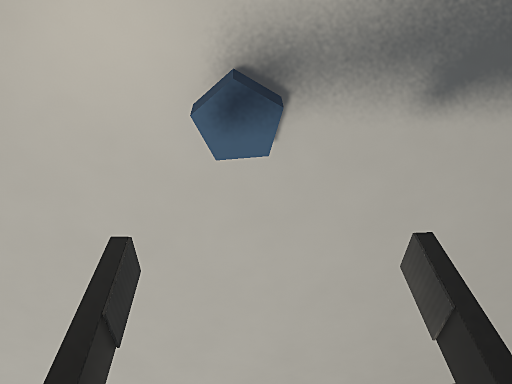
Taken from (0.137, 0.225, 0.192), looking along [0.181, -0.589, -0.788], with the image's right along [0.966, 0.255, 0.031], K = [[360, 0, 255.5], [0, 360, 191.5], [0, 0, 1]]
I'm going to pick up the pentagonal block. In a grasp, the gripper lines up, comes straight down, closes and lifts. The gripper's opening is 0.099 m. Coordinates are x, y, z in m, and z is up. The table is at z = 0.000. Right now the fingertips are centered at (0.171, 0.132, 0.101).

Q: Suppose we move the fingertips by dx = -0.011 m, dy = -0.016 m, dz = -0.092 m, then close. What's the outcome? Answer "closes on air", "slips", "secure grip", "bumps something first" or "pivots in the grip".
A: secure grip

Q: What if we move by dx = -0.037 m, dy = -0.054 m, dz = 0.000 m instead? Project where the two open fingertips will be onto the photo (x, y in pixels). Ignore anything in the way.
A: (41, 324) and (269, 319)

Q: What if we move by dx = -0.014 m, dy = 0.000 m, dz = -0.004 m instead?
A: (99, 240) and (368, 236)

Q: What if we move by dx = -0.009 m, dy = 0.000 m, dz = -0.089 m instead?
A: (157, 131) and (335, 130)

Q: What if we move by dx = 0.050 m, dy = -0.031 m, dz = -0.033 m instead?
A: (247, 261) and (438, 258)

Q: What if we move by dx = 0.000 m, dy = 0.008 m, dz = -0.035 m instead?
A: (156, 180) and (385, 178)

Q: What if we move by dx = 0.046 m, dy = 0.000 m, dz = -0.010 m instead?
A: (257, 252) and (495, 248)

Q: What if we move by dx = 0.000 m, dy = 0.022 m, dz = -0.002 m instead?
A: (142, 204) and (436, 201)

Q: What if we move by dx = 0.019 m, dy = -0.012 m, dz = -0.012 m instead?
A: (188, 258) and (421, 254)
